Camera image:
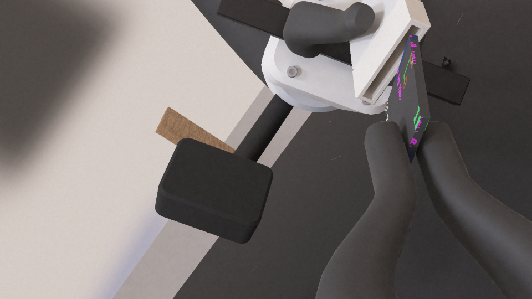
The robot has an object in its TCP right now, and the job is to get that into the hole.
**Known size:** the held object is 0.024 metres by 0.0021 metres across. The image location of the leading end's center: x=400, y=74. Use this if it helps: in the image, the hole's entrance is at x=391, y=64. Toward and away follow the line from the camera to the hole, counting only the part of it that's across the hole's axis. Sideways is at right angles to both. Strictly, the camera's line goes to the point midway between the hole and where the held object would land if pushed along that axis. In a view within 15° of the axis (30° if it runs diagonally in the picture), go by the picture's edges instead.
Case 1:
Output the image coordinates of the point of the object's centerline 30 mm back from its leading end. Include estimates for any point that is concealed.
x=407, y=152

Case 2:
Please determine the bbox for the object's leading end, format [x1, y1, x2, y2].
[385, 34, 417, 109]

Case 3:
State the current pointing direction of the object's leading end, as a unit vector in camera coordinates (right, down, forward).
[0.14, -0.69, 0.71]

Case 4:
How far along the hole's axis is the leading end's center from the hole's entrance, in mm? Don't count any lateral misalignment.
5.1 mm

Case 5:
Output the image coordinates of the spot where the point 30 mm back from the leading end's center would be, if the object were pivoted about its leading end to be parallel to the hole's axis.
x=418, y=151

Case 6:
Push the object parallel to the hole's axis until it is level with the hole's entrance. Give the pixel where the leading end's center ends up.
x=397, y=63

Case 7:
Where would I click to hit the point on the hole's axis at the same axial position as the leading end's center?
x=393, y=75

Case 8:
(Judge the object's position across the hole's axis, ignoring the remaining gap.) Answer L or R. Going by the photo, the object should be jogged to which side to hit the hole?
L

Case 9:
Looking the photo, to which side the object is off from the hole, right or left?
Right

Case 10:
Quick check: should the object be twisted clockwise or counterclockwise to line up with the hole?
clockwise

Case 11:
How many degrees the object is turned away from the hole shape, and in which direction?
17.5° counterclockwise

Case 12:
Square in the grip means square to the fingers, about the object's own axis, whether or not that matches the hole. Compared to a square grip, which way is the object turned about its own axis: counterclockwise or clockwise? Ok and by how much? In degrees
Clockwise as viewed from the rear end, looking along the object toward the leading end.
clockwise, 5.4°

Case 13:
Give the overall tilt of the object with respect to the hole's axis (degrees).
4.2°
